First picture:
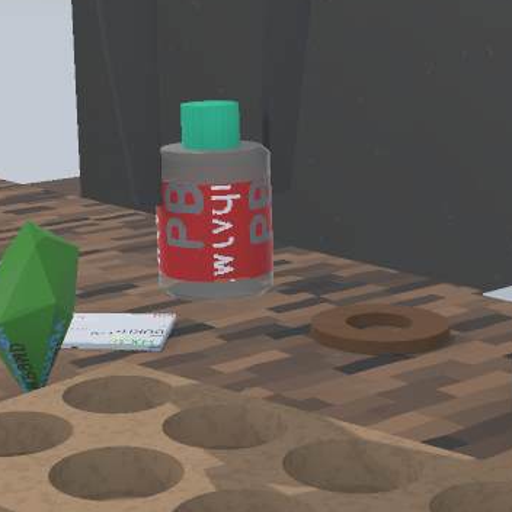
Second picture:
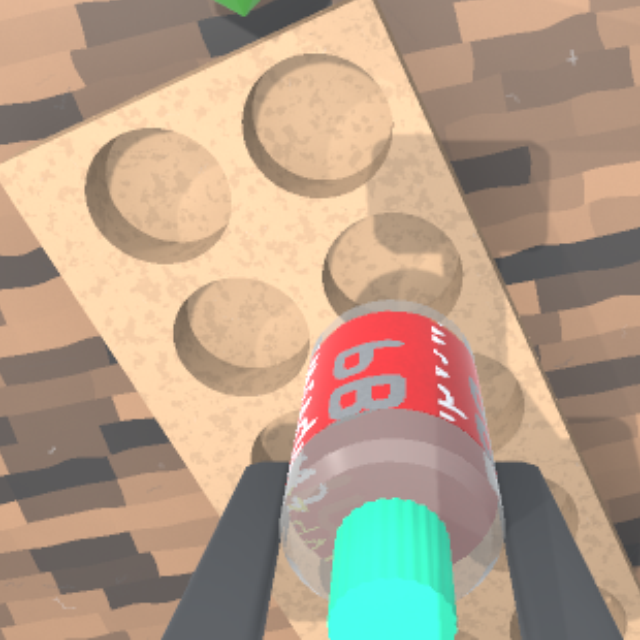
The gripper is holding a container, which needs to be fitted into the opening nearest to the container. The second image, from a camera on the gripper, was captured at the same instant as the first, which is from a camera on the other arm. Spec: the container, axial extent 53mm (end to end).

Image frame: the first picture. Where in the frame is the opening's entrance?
(224, 425)
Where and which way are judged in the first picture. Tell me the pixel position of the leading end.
(216, 289)
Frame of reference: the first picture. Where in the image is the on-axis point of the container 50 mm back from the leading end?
(209, 112)
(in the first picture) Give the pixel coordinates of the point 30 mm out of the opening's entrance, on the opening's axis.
(220, 322)
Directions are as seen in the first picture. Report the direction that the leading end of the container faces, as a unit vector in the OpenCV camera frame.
[0.05, 0.99, 0.09]
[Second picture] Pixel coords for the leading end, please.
(392, 367)
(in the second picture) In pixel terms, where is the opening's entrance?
(392, 277)
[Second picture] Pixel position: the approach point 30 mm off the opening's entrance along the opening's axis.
(392, 346)
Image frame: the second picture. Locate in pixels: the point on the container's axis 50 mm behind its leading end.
(392, 608)
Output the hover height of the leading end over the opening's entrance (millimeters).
39.1 mm
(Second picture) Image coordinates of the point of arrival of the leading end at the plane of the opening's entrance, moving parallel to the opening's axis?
(392, 272)
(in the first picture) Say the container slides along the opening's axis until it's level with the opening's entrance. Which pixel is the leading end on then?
(221, 424)
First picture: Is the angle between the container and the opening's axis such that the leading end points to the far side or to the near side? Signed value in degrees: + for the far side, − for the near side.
0
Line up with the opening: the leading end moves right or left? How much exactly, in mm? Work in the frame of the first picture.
Right, 0.7 mm
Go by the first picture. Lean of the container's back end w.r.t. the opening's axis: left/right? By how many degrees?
0°
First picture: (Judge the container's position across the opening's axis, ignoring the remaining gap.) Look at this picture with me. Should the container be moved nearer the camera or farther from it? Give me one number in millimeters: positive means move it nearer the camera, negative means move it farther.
+1.3 mm
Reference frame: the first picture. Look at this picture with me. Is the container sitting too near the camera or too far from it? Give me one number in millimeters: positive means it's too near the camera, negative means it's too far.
-1.3 mm
